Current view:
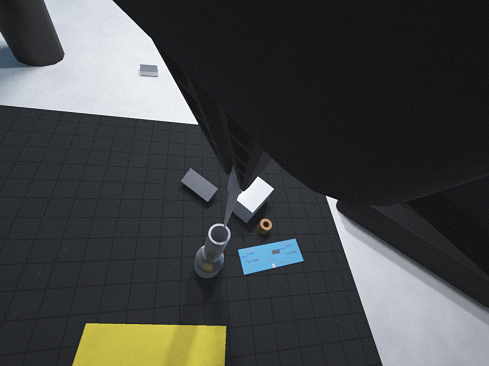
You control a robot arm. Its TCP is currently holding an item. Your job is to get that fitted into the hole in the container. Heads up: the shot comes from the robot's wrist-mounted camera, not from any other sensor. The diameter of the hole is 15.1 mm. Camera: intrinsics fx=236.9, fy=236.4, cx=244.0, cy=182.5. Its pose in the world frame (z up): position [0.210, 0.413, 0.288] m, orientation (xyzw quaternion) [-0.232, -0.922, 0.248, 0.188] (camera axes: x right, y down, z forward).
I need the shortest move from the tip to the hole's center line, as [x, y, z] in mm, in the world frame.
[5.0, 2.0, 0.0]
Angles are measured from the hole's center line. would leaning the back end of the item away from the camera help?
no
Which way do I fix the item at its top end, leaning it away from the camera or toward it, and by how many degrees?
Toward the camera, 4°
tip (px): (224, 227)
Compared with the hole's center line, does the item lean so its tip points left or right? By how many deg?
right, 3 deg
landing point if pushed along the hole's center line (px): (223, 229)
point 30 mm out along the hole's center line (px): (225, 219)
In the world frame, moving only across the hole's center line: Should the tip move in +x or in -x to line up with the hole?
+x
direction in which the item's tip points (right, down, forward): [-0.20, 0.62, 0.76]
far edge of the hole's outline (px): (222, 226)
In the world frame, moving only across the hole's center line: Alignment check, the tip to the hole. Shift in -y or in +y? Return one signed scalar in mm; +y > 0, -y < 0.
2
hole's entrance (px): (219, 233)
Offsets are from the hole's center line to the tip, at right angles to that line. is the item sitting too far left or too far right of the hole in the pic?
too far right
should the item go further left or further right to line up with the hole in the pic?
further left
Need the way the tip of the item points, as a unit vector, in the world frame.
[0.02, 0.09, -1.00]
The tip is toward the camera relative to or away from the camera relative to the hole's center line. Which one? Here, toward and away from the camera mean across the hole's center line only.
away
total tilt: 6 deg
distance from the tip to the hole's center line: 5 mm
